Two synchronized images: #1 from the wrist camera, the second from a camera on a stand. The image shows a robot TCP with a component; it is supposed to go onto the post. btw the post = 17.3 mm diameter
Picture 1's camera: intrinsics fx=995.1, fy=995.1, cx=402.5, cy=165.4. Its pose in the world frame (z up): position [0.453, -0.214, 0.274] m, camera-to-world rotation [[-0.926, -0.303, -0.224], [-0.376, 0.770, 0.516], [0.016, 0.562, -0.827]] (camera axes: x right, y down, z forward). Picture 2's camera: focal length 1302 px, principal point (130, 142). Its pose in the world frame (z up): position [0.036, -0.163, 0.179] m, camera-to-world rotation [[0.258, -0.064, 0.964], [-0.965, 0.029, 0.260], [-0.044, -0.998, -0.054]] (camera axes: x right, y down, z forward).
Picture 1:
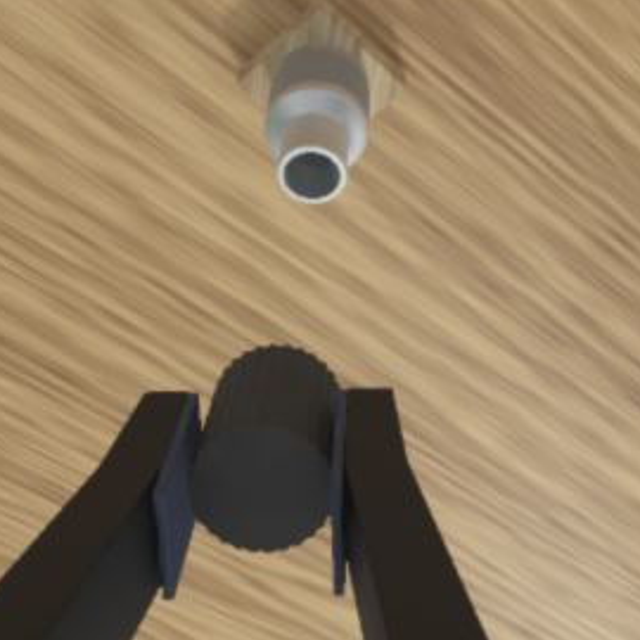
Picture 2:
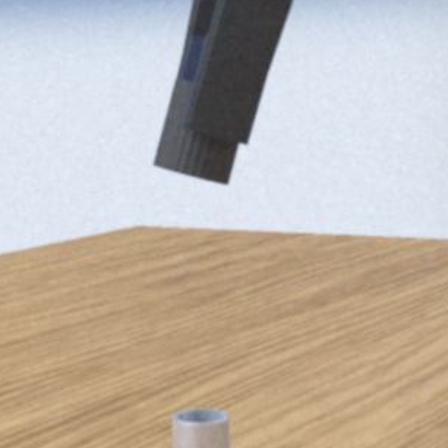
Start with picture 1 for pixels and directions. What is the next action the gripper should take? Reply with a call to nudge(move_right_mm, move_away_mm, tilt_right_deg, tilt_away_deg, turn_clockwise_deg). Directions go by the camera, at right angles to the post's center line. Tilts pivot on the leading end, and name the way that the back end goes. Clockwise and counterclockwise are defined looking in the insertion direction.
nudge(1.8, 0.0, 2, 17, 0)
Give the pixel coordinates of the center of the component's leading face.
(278, 402)
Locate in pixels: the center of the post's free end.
(311, 175)
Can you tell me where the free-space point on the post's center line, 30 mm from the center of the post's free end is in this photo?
(303, 253)
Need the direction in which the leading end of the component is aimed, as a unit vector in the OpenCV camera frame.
[-0.02, -0.29, 0.96]
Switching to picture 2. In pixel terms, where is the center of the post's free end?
(200, 416)
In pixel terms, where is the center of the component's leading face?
(190, 175)
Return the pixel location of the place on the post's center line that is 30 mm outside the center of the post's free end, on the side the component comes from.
(196, 318)
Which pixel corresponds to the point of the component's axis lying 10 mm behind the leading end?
(198, 143)
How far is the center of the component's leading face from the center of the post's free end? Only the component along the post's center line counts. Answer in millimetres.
73.4 mm
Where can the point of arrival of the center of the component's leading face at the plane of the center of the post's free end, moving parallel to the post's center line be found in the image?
(200, 414)
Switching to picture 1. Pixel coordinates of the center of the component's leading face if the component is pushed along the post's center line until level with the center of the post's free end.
(304, 175)
